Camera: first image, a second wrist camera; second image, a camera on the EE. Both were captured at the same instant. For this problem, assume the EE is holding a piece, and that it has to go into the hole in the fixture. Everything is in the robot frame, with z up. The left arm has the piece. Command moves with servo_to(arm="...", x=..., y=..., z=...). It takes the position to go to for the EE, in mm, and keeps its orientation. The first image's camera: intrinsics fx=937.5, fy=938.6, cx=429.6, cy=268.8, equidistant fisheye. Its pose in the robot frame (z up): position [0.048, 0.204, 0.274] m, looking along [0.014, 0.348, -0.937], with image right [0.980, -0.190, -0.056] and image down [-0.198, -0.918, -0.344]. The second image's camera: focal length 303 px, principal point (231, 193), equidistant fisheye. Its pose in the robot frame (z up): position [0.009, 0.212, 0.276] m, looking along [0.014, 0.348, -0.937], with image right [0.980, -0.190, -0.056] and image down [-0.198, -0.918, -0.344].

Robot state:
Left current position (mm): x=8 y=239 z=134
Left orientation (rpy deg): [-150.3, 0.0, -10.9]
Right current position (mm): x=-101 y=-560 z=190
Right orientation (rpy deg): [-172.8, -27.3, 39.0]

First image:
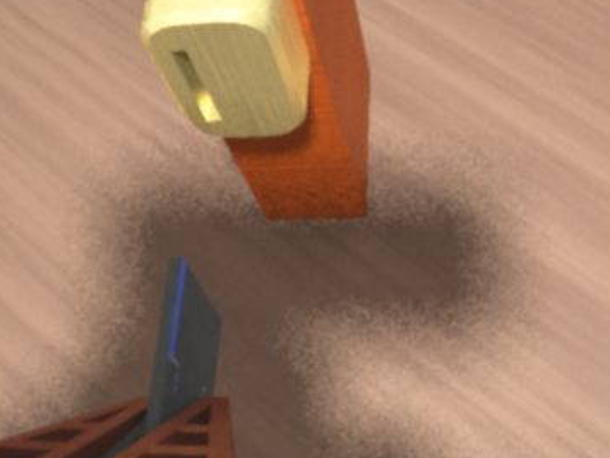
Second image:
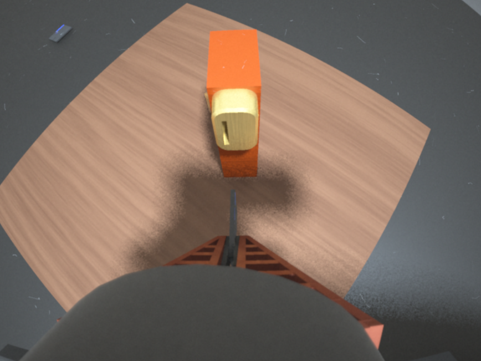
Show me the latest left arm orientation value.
[-150.3, 0.0, -10.9]

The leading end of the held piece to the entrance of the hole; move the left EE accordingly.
servo_to(arm="left", x=11, y=278, z=133)

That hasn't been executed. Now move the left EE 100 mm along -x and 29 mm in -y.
servo_to(arm="left", x=-92, y=210, z=134)
